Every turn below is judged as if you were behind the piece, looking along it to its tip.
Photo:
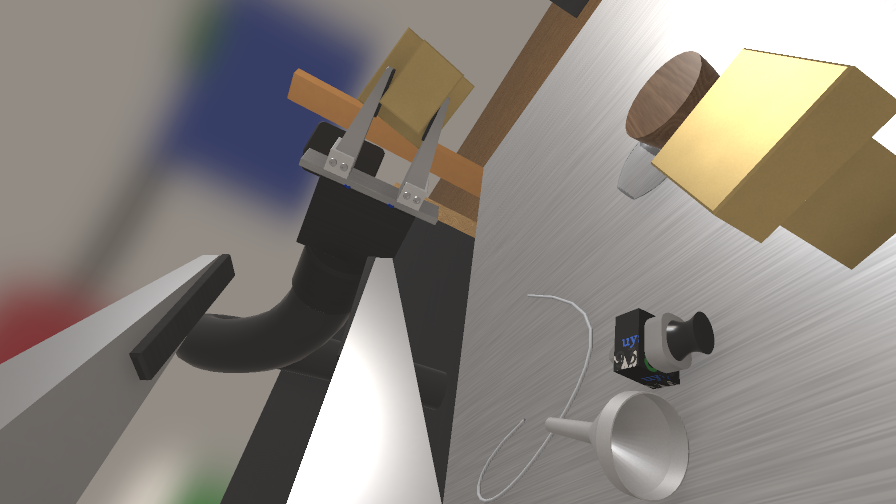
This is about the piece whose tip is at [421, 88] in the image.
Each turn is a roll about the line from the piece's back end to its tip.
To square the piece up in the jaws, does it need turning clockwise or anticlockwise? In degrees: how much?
Clockwise, 13°

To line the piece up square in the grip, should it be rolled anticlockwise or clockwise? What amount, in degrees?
Clockwise, 13°
